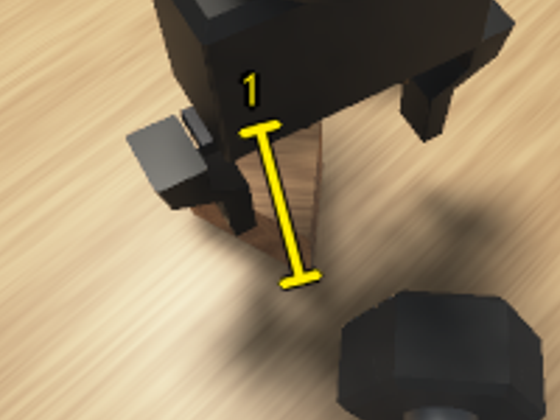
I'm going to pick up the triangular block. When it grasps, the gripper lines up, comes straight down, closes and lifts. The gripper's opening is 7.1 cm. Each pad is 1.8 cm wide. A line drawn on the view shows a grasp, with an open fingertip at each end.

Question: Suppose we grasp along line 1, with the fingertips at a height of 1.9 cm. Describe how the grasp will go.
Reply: It's held firmly, and lifts cleanly.
